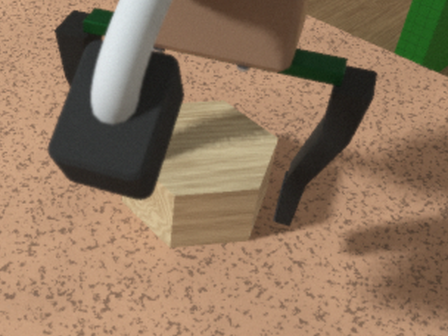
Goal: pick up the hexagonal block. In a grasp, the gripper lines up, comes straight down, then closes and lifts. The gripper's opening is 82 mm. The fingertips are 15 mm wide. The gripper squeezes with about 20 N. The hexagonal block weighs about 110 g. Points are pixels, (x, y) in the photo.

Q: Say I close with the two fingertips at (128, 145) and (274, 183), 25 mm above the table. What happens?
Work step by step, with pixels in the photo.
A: Way in: clear.
The fingers overlap it by 14 mm from their tips.
Width at the pads: 72 mm
Once gripped, the pads press on it head-on.
Weight: about 110 g
Center of mass: (198, 170), 0 mm horizontally from the middle of where it's gripped
The pads can hold that.
Answer: It's held firmly, and lifts cleanly.
